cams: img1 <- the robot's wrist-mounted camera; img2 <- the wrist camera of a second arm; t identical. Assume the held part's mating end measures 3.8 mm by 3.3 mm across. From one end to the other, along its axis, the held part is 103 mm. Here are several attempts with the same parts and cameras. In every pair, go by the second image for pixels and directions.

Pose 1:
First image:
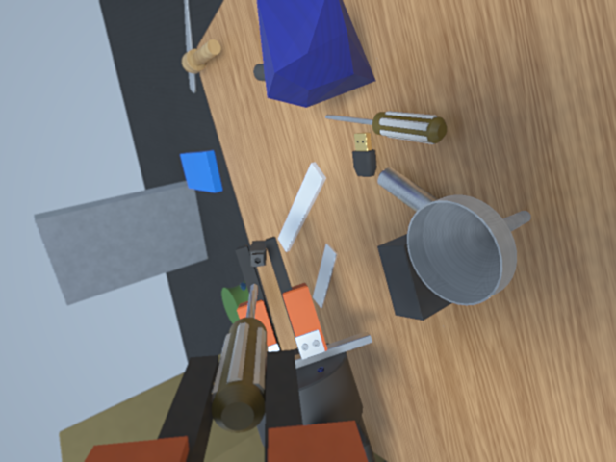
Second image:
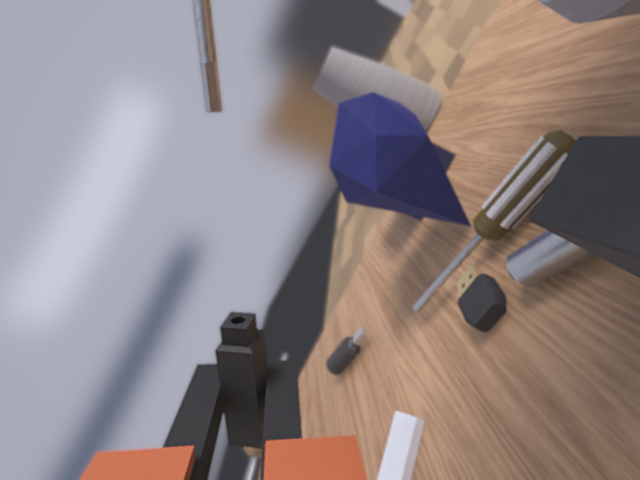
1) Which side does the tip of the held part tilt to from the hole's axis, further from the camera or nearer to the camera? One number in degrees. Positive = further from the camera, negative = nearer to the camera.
0
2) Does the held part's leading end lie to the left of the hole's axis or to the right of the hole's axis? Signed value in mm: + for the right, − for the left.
0
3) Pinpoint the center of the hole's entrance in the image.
(238, 319)
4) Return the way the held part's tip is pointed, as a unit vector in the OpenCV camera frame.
[0.03, 0.94, 0.35]

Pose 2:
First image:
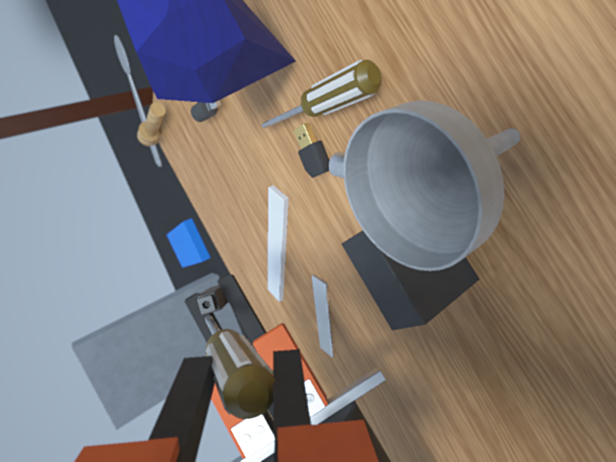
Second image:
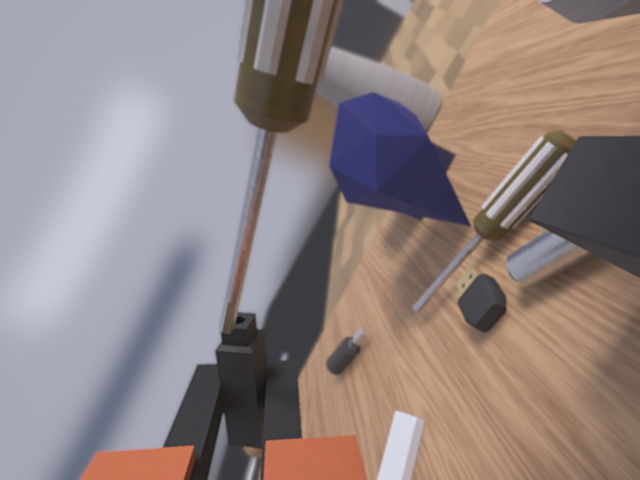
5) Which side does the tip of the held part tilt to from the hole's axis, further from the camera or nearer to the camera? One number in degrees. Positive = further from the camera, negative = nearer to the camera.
12
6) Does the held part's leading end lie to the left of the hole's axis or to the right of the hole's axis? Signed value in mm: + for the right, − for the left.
-3
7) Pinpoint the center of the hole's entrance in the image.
(238, 319)
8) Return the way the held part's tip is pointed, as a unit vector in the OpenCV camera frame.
[-0.26, 0.85, 0.46]

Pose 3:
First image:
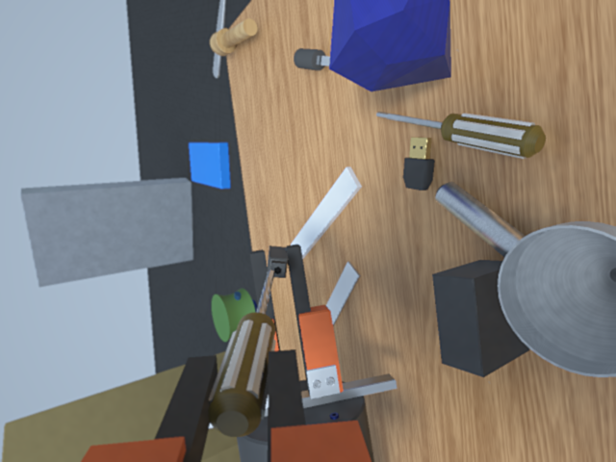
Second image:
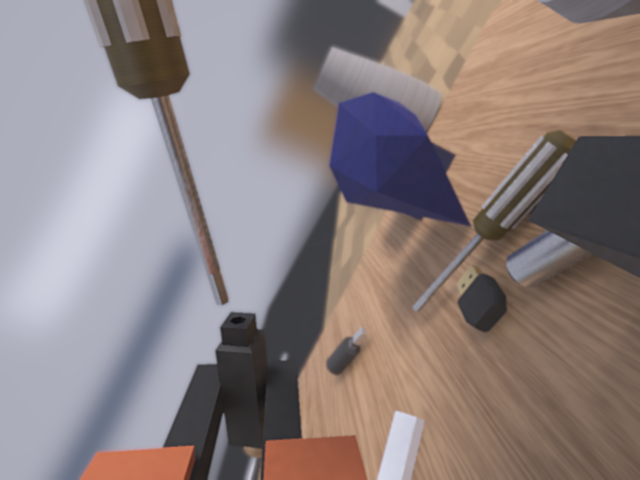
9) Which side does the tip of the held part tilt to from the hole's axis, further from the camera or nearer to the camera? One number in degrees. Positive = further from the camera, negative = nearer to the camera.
5
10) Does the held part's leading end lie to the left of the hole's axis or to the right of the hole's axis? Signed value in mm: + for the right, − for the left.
-3
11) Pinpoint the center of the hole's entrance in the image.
(238, 319)
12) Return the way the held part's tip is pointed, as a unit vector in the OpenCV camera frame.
[0.14, 0.88, 0.45]
